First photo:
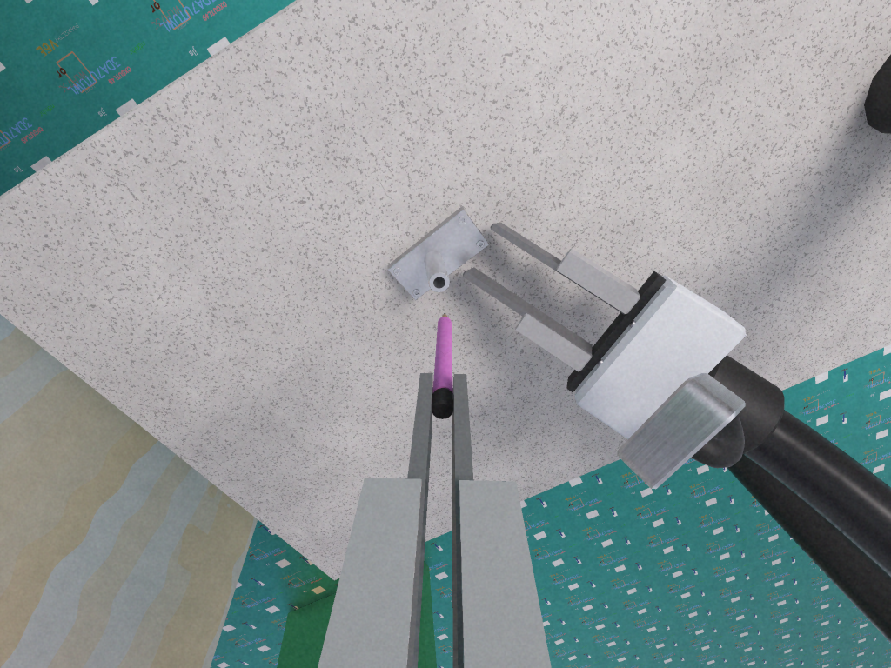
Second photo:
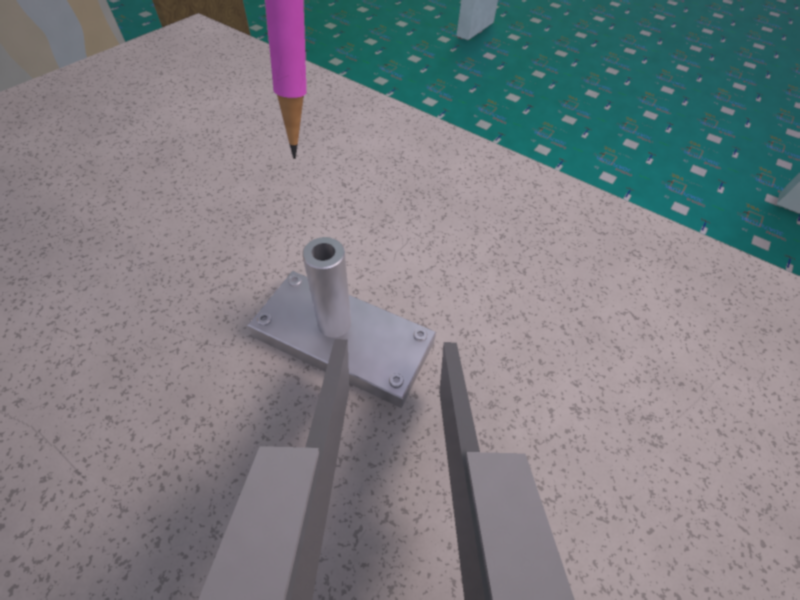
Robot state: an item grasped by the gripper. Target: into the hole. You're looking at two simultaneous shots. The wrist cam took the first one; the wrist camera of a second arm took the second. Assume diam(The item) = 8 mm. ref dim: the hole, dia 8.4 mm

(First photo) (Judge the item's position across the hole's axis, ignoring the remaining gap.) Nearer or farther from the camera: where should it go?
nearer
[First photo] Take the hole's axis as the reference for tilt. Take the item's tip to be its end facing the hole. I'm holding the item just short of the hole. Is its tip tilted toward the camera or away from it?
Away from the camera.
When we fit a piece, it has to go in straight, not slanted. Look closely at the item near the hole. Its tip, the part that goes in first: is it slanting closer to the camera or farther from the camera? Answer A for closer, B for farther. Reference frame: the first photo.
B
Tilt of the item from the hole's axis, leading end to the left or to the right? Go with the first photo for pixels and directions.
right
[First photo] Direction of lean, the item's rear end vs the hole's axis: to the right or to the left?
left
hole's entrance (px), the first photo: [439, 282]
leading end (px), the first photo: [444, 313]
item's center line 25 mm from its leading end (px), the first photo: [444, 327]
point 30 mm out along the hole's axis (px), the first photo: [443, 300]
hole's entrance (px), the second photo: [323, 251]
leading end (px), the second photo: [294, 158]
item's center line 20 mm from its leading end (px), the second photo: [289, 80]
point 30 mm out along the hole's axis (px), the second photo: [313, 183]
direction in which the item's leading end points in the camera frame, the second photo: [-0.11, 0.70, 0.71]
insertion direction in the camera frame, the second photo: [-0.04, 0.57, 0.82]
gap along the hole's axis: 39.7 mm
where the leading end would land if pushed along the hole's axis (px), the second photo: [312, 254]
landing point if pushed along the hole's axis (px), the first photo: [438, 288]
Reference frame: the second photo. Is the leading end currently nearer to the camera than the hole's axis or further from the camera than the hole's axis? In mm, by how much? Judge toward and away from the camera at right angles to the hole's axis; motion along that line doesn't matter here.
0.4 mm nearer
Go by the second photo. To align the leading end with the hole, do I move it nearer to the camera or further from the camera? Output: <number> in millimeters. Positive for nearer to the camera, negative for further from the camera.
-0.4
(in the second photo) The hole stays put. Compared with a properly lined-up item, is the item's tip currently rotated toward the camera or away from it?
The tip is rotated 8.4° toward the camera.
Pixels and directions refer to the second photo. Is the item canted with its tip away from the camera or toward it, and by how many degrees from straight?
Tip toward the camera, 8.4°
